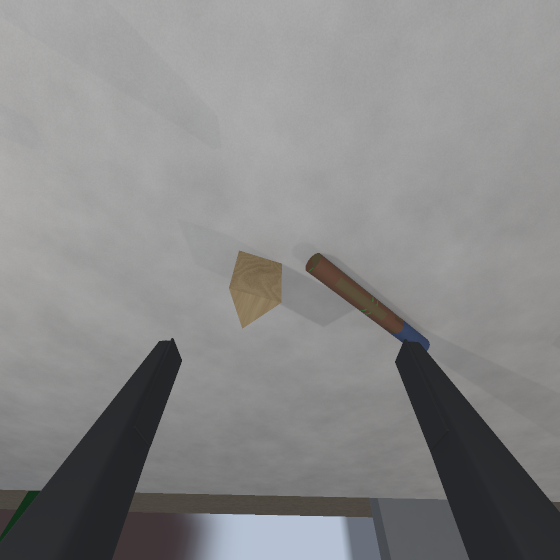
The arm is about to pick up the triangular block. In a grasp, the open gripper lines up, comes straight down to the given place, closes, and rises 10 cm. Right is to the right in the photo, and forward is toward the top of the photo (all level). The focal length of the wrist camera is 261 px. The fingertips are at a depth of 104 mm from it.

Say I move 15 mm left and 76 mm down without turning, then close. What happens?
The fingers miss it, and close on air.
